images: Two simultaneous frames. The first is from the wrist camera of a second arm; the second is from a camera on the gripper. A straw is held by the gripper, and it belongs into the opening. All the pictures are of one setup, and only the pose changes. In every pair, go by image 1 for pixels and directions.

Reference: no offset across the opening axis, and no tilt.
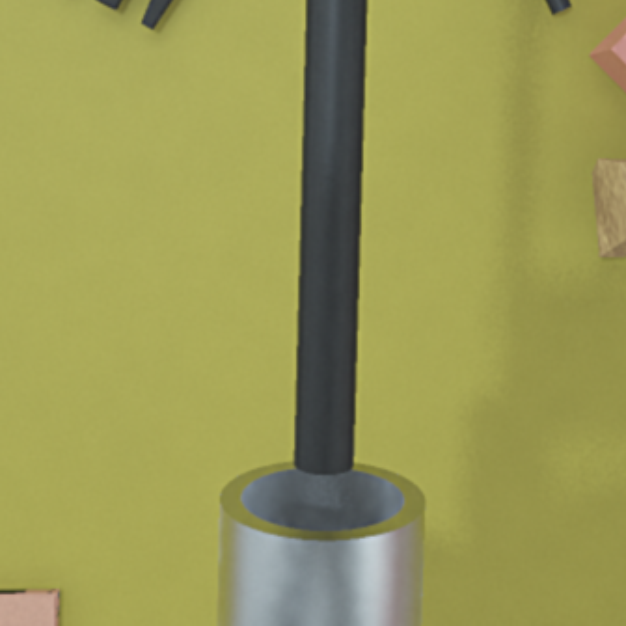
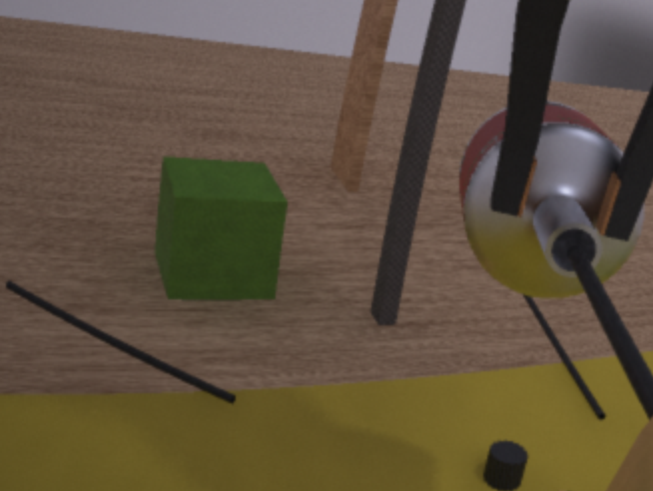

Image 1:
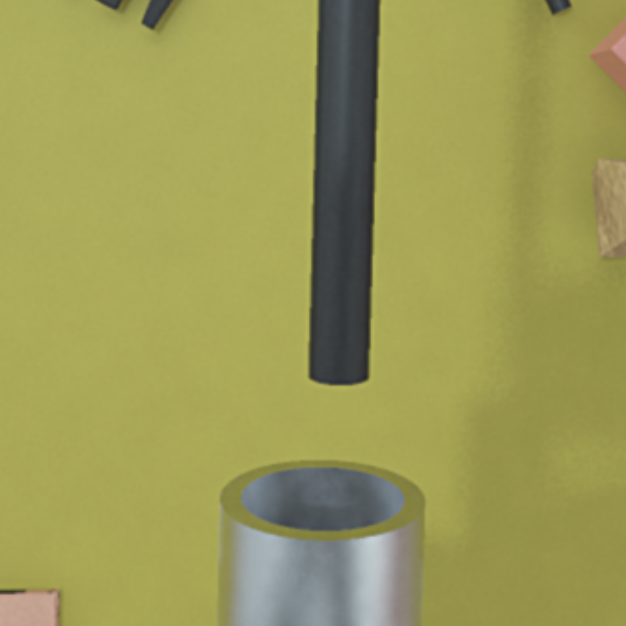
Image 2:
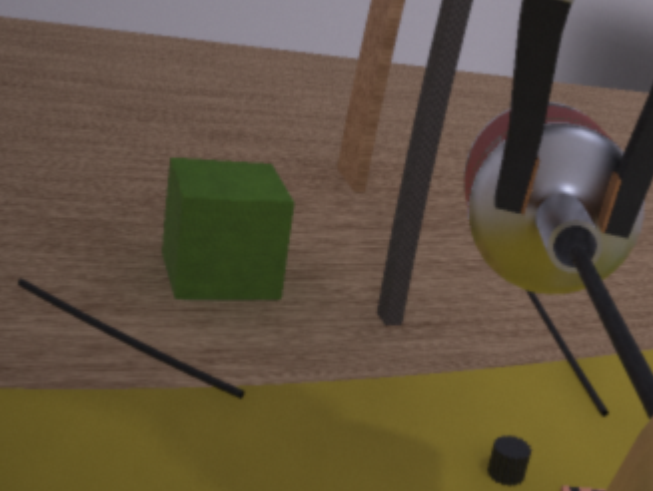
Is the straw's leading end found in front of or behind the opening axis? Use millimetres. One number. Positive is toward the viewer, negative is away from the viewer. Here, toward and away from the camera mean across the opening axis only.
1
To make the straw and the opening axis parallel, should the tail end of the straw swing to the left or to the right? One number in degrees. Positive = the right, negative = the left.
0
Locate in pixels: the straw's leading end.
[338, 376]
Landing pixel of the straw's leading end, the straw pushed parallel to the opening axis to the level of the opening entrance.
[335, 502]
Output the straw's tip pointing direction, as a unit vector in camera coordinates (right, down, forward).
[-0.03, 1.00, 0.06]
